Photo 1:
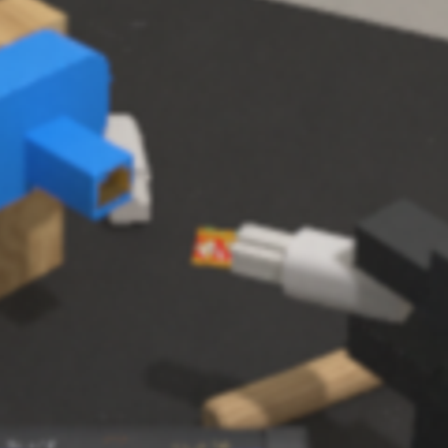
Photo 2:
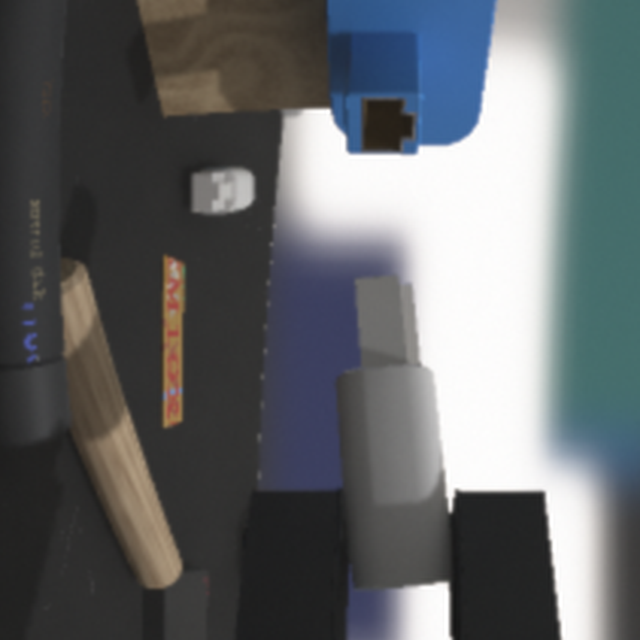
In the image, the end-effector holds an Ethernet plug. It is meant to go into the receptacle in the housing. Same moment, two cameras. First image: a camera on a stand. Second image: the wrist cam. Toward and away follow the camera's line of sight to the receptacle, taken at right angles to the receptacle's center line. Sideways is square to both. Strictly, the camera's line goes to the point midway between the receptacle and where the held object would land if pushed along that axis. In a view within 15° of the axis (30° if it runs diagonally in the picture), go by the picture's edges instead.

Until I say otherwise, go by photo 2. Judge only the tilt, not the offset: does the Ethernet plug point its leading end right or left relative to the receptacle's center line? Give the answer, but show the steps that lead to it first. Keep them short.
Leading end at x=377, y=292
30 mm back along its center line: x=393, y=478
If it were straight, that would be at x=373, y=460
The difference has a component of 21.6 px right
At about 7.13 px/mm, that's 21.6 / 7.13 = 3.0 mm
Its rear end leans asin(3.0 / 30) = 6° that way, so its leading end points left
Final answer: Left
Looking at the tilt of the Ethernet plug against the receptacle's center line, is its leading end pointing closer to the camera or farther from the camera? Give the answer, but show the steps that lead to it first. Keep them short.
If it were straight, the Ethernet plug would be seen about 48° from end-on
It's seen about 63° from end-on
Its rear end leans 63 - 48 = 15° farther from the camera, so its leading end points closer to the camera
Final answer: Closer
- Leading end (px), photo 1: x=240, y=248
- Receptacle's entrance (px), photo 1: x=114, y=187
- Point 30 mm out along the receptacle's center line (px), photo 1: x=197, y=235
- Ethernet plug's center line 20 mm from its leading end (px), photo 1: x=312, y=266
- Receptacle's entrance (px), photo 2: x=382, y=125
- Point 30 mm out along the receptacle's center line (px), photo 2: x=379, y=227
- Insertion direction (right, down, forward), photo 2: [0.00, -0.89, 0.46]
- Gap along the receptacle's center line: 41.4 mm
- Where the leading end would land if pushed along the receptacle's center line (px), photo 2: x=382, y=140
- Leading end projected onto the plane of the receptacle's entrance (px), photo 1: x=124, y=182
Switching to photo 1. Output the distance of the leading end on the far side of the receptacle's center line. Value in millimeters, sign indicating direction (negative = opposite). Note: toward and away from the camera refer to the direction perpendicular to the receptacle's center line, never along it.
2.8
